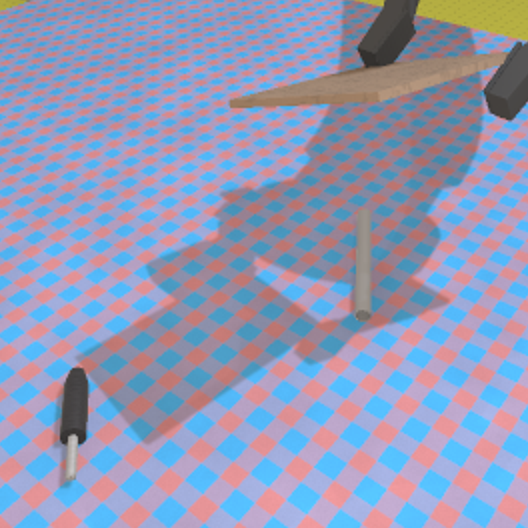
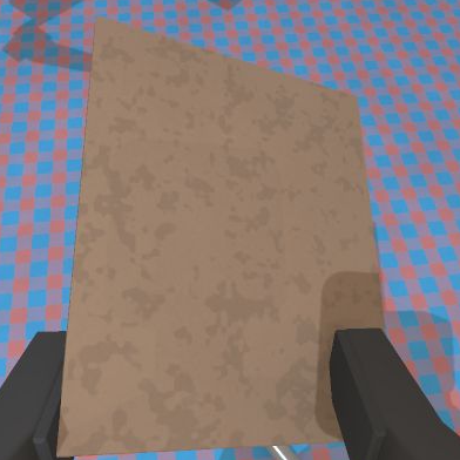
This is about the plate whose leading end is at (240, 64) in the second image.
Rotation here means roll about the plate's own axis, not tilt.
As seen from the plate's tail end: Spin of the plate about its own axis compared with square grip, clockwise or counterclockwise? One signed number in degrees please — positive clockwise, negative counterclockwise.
20.8
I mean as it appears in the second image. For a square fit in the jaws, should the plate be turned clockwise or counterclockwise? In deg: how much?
20.8° counterclockwise
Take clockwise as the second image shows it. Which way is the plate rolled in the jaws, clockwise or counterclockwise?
Clockwise
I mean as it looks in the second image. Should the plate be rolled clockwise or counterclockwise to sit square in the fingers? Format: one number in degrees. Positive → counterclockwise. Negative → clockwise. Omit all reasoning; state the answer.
20.8
